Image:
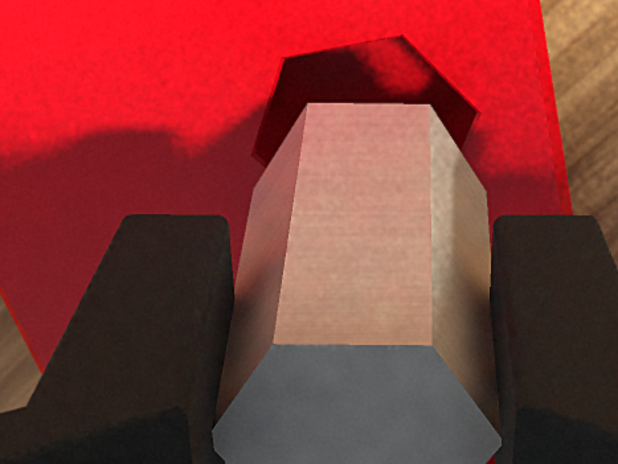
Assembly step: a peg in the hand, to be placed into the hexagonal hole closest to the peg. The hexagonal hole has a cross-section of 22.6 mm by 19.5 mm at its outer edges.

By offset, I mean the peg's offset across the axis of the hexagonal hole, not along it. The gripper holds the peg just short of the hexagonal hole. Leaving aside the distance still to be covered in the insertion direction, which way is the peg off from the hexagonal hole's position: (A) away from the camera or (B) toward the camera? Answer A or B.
A
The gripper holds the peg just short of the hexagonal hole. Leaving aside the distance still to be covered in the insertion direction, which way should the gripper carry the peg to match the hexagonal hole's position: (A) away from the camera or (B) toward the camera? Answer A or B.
B
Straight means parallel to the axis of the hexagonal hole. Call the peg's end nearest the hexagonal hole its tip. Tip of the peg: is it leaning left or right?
Right.
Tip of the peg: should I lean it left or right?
Left.
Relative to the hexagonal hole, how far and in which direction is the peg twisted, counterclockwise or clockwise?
It's twisted 12° clockwise.
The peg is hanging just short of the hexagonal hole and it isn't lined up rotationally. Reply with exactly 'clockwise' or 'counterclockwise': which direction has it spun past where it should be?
clockwise
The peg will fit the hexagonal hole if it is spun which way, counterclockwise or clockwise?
counterclockwise
